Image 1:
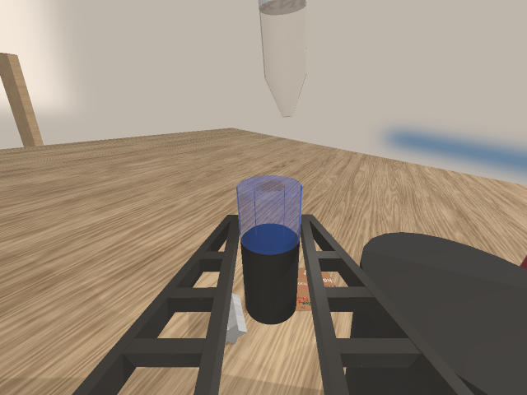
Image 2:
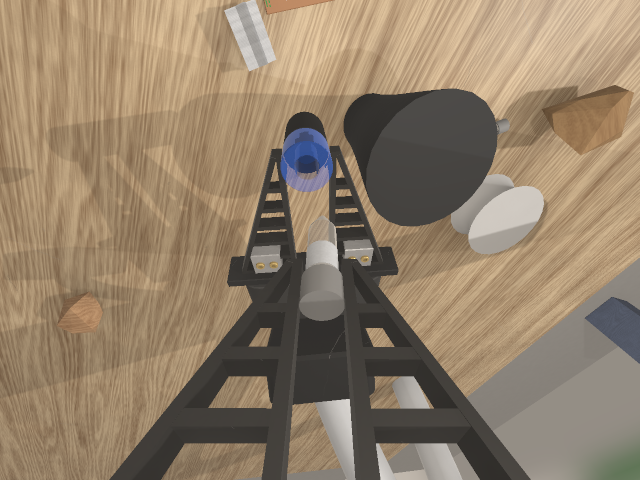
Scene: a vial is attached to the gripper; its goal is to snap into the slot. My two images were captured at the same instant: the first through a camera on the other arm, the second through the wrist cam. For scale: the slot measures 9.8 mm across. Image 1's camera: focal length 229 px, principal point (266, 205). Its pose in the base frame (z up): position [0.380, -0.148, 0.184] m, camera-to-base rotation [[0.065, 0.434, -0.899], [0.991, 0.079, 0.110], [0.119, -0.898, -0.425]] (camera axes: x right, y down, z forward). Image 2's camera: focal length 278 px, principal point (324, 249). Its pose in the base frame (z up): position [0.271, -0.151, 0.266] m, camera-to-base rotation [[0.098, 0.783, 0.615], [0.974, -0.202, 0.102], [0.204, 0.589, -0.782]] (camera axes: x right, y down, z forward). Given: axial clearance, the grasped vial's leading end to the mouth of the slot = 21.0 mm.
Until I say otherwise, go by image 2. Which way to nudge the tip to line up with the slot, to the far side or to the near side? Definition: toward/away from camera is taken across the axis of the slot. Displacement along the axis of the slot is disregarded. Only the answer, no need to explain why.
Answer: near side
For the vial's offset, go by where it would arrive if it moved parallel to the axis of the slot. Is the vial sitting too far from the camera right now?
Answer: Yes
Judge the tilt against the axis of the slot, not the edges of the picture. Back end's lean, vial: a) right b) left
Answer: b
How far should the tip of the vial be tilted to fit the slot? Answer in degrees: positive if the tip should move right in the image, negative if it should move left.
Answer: -3.8°
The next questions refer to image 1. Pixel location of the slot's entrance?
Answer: (269, 185)
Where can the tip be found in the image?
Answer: (287, 116)
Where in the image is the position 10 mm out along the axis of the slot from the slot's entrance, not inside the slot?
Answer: (268, 153)
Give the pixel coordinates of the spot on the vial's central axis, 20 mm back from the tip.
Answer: (282, 7)
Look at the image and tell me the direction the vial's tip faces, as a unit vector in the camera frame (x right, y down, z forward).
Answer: [0.08, 0.90, 0.43]
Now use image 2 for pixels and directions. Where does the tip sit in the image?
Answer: (322, 218)
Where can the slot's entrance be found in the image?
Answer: (306, 168)
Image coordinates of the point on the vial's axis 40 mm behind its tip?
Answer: (321, 302)
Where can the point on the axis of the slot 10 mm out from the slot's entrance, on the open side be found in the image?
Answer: (307, 178)
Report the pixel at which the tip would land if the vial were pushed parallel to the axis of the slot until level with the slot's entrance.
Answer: (319, 192)
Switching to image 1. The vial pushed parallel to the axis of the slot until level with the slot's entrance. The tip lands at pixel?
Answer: (285, 198)
